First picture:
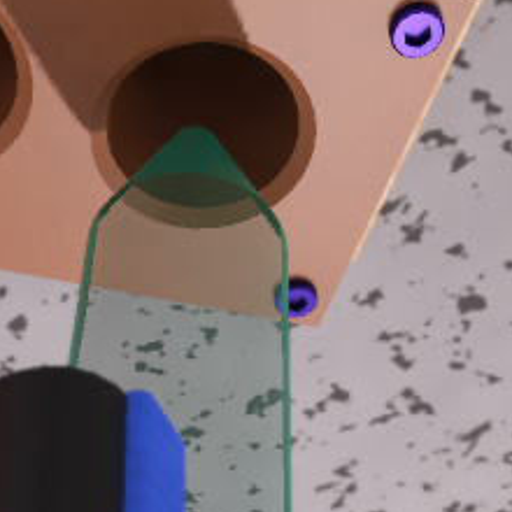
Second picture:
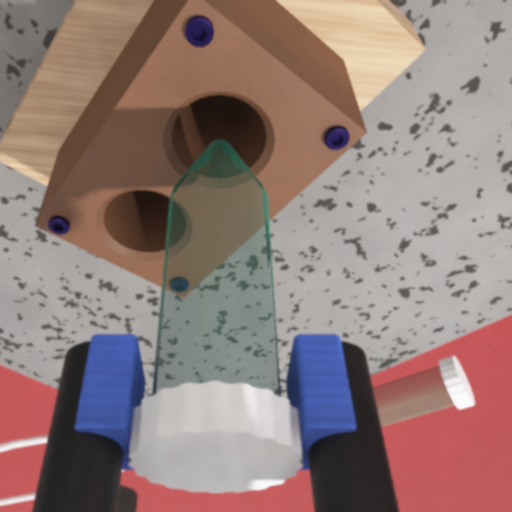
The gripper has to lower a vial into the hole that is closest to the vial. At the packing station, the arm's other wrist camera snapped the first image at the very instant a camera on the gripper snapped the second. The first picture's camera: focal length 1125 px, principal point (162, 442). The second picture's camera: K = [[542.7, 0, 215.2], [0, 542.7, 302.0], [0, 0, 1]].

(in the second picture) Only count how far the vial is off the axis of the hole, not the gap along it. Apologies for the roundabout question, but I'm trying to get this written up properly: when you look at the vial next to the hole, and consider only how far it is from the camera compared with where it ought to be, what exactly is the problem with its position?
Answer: It's too far from the camera
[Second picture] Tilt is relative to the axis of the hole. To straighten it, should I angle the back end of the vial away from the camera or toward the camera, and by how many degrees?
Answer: Toward the camera, 3 degrees
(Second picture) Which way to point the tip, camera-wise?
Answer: Away from the camera.
